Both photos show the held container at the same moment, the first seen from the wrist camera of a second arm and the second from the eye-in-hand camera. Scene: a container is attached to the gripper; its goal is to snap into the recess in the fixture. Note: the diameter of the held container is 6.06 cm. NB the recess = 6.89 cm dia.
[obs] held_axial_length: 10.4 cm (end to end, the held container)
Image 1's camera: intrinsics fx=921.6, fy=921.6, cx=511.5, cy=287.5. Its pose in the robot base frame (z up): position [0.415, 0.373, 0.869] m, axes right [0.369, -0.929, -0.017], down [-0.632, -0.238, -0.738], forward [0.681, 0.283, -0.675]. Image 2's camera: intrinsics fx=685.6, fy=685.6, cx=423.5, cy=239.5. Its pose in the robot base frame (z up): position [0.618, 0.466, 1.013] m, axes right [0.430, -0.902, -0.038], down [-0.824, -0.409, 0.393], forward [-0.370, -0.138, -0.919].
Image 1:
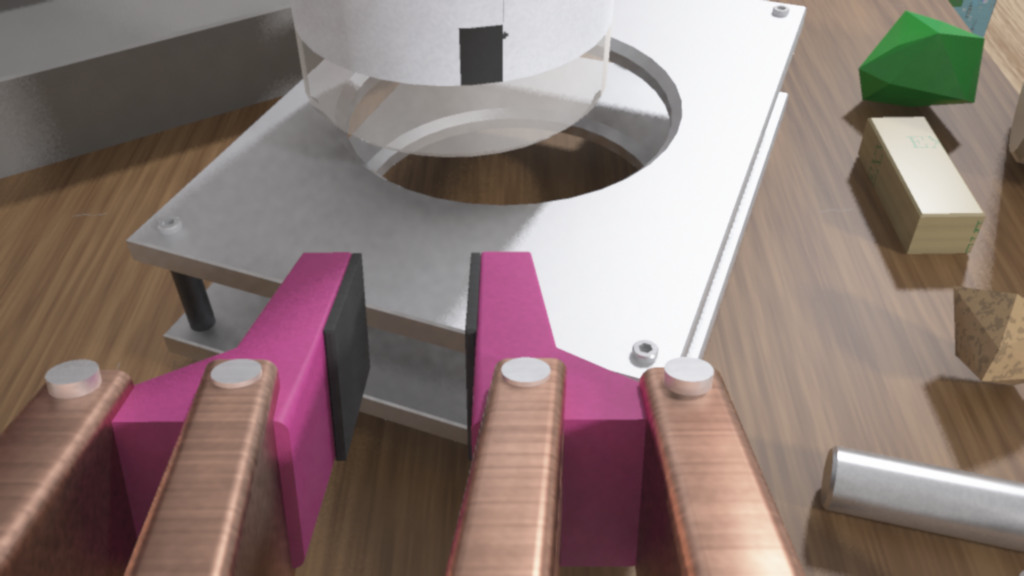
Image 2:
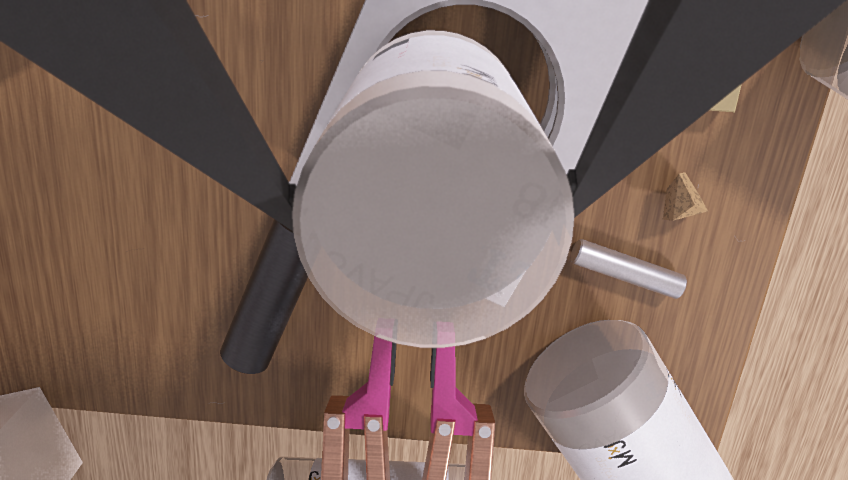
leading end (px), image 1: (456,77)
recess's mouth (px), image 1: (508,100)
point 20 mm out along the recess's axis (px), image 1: (506,11)
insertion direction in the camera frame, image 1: [0.02, 0.74, 0.68]
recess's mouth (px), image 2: (463,105)
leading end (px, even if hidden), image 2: (433,119)
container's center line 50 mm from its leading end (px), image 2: (433,159)
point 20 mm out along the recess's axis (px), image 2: (464,118)
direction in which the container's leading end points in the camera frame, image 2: [0.01, -0.39, 0.92]
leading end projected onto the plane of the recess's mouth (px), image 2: (433,114)
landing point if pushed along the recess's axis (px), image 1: (458,111)
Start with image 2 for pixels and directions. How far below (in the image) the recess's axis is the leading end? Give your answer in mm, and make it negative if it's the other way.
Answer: 3
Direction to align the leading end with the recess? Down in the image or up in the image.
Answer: up
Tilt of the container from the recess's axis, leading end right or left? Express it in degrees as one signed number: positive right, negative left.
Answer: -1
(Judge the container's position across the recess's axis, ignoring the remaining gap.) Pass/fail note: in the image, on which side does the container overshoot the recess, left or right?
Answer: Left
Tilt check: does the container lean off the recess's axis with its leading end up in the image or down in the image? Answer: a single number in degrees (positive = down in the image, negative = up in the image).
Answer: 0
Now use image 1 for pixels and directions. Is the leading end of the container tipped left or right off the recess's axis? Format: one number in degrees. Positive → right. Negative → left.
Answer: -1
